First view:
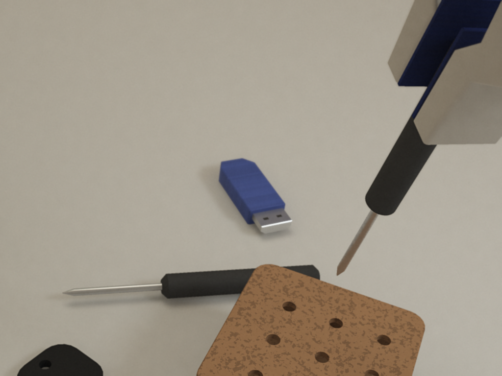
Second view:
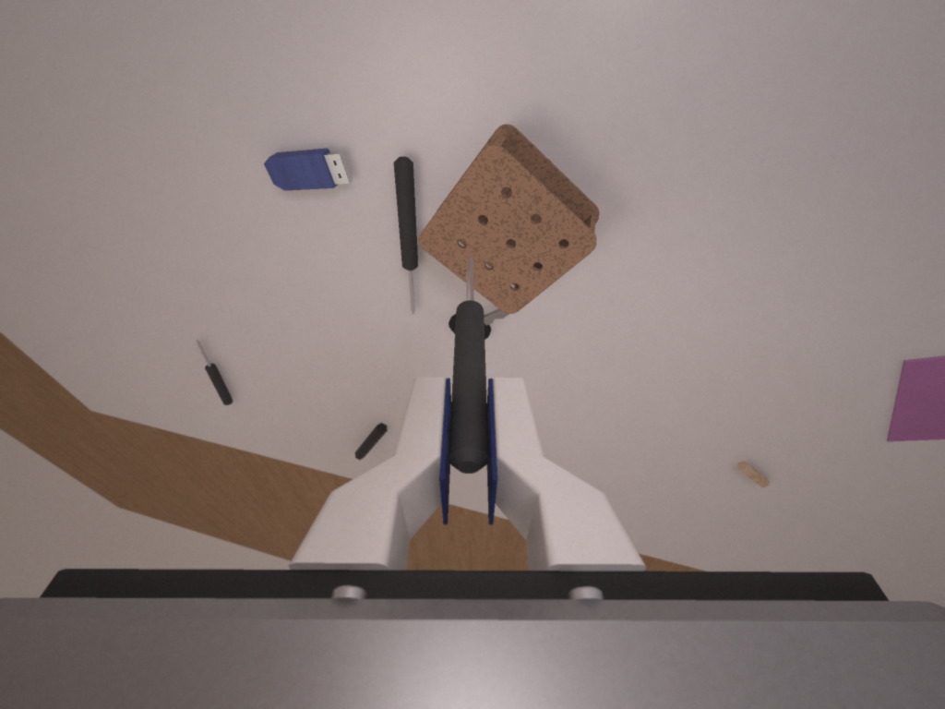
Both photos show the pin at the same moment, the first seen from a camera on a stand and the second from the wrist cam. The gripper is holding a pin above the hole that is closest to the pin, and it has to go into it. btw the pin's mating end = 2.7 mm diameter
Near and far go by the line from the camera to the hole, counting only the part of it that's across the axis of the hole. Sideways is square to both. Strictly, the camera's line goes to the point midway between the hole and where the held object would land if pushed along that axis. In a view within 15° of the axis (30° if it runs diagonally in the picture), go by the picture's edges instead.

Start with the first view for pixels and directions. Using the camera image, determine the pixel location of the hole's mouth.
(335, 323)
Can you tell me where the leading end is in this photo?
(337, 275)
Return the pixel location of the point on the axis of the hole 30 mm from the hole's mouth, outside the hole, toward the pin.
(354, 254)
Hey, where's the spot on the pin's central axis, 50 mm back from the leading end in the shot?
(398, 173)
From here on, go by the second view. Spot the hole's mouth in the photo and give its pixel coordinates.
(482, 219)
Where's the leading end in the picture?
(470, 255)
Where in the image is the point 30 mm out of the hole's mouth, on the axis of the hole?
(464, 256)
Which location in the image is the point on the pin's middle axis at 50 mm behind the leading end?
(469, 335)
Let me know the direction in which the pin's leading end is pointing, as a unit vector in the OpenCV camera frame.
[0.00, -0.68, 0.74]
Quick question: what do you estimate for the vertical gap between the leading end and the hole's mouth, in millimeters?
22.4 mm
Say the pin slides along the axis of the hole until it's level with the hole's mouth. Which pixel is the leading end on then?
(483, 229)
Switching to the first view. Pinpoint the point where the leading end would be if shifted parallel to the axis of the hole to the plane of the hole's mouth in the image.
(324, 325)
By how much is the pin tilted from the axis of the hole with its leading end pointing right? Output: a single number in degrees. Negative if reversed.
-10
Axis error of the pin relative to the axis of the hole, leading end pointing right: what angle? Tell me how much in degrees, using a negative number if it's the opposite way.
-10
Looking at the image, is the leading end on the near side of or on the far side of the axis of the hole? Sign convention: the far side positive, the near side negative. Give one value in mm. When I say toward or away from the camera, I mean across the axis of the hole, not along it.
-2.5
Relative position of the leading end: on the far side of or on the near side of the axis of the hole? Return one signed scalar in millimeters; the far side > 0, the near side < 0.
-2.5
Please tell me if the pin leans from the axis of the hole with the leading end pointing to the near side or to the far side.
Far side
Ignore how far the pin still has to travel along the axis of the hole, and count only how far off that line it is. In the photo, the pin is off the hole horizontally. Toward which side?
The left side
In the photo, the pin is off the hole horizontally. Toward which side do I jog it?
The right side
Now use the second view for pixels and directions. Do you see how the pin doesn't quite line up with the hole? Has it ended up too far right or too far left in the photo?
It's ended up too far right.
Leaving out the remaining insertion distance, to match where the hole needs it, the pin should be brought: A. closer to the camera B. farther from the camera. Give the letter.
A
